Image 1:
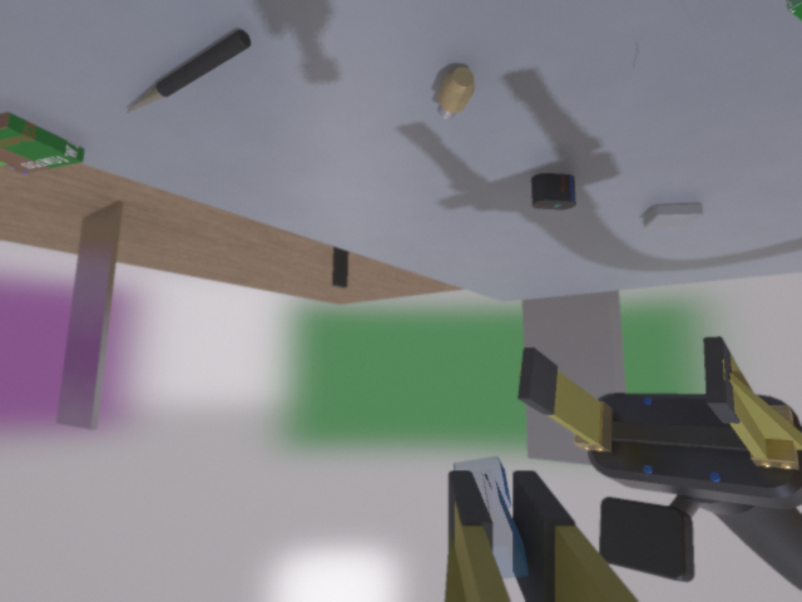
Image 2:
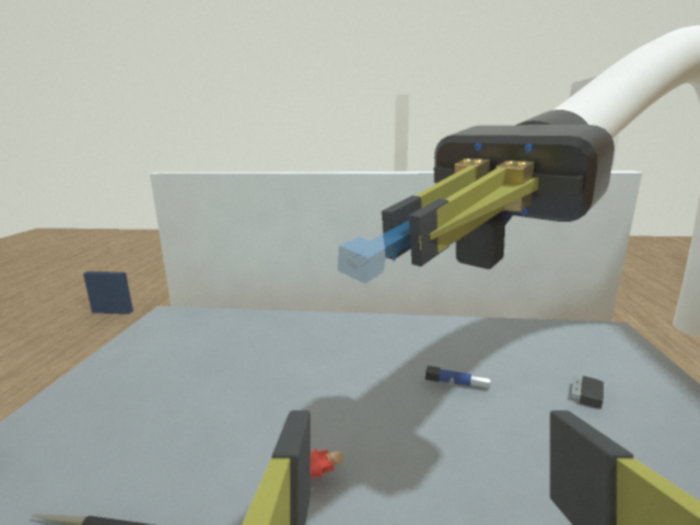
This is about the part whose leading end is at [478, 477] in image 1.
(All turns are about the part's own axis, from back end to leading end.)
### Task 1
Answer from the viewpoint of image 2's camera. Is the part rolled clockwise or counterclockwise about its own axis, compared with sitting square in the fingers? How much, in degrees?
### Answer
9.9° clockwise

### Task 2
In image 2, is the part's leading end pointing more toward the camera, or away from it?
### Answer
toward

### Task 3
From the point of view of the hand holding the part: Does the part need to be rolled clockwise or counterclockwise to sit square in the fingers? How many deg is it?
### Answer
9.9° clockwise
